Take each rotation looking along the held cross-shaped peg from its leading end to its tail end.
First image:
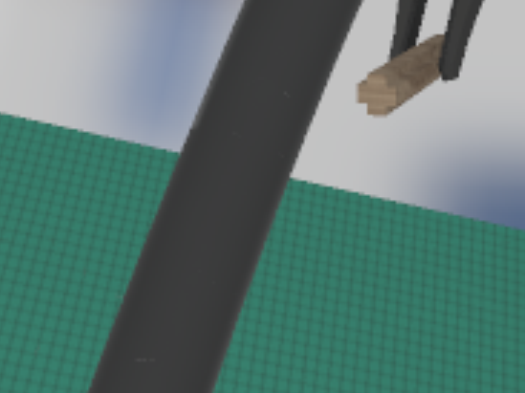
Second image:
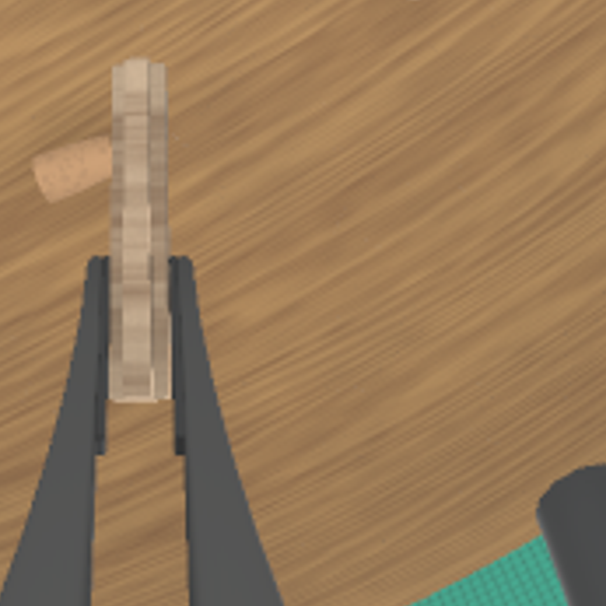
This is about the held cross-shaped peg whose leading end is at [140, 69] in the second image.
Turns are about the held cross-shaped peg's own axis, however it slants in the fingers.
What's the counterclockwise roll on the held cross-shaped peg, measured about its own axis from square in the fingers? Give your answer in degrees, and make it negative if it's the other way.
-7.5

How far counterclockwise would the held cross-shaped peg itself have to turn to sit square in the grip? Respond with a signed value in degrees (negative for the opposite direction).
7.5
